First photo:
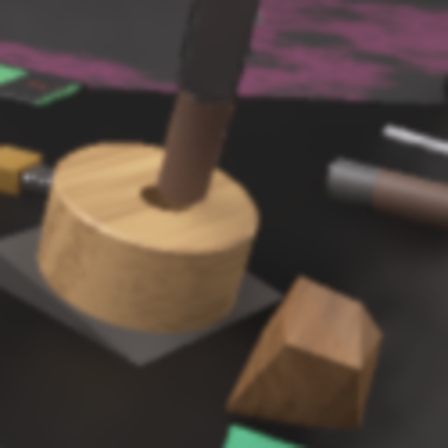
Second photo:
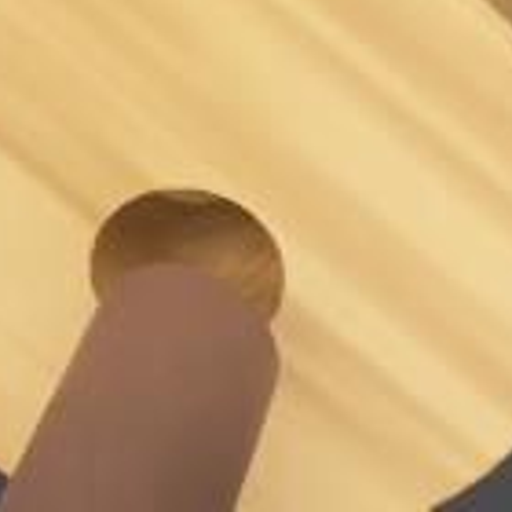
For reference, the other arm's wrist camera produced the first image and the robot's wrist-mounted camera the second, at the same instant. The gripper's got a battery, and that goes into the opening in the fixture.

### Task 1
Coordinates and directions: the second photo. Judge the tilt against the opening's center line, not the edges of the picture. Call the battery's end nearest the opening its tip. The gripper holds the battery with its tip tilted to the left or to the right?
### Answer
The tip is tilted to the right.
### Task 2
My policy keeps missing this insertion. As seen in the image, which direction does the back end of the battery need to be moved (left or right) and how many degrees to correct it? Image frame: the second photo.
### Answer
Right, 12 degrees
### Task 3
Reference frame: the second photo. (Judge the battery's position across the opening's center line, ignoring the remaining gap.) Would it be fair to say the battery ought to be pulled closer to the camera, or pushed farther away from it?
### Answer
pulled
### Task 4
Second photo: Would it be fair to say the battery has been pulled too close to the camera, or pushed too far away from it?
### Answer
pushed
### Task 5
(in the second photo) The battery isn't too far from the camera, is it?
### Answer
Yes, it is.
